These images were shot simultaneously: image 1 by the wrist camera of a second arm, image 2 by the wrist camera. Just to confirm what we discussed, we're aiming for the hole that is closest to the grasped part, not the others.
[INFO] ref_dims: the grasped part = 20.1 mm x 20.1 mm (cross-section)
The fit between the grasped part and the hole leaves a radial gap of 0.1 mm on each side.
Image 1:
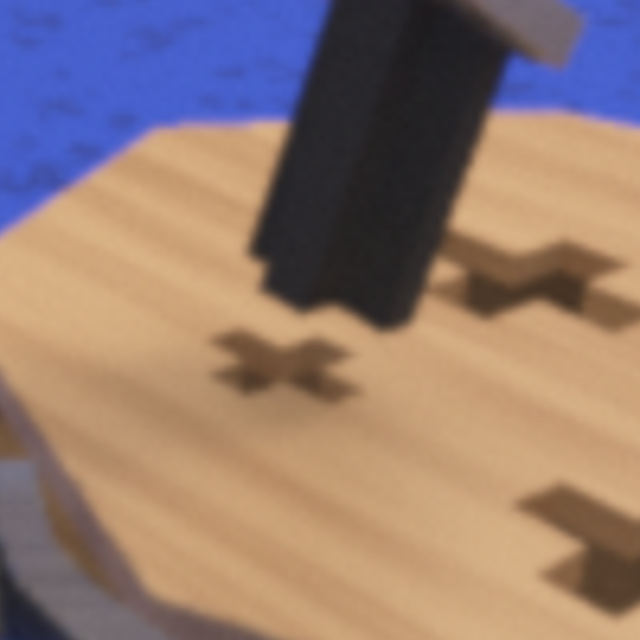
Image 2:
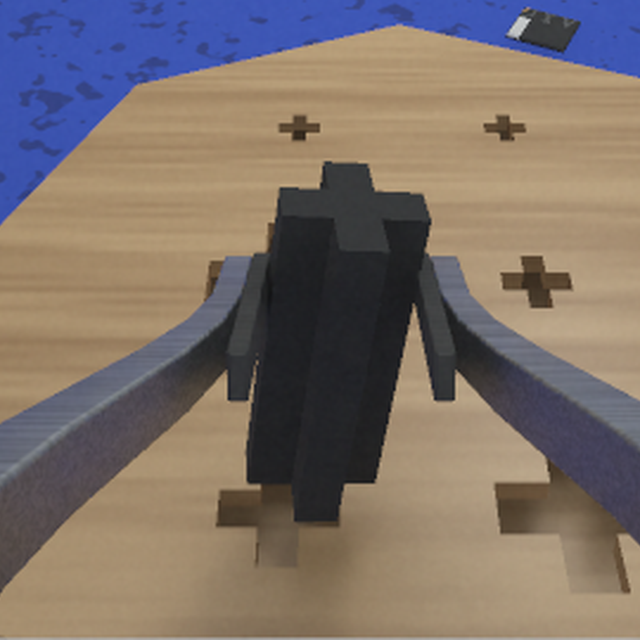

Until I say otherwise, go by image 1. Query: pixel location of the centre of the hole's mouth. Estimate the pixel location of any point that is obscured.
[283, 364]
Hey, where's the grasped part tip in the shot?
[326, 289]
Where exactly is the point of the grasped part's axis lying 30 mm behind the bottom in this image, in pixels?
[409, 54]
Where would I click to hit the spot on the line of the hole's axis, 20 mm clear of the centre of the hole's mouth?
[303, 212]
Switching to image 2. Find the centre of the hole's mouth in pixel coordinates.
[279, 508]
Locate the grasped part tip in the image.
[310, 467]
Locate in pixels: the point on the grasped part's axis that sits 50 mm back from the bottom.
[353, 210]
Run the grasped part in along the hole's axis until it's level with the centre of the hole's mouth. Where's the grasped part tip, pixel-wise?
[311, 511]
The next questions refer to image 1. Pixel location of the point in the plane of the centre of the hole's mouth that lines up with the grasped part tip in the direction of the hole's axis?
[314, 382]
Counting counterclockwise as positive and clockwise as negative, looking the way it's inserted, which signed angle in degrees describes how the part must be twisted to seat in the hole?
-6.2°
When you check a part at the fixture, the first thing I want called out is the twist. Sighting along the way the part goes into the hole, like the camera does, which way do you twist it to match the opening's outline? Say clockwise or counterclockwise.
clockwise
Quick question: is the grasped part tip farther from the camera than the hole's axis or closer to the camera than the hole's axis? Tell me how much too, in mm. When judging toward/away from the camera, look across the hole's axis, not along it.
Closer, 4 mm
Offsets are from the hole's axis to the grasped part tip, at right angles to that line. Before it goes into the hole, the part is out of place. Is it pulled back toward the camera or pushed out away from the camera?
Pulled back
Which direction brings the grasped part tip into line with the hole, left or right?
Left
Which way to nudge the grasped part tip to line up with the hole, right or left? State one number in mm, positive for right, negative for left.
-4
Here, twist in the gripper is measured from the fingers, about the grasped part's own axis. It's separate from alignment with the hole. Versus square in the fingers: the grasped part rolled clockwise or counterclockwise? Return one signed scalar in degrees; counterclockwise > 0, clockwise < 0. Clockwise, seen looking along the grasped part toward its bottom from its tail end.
+6.7
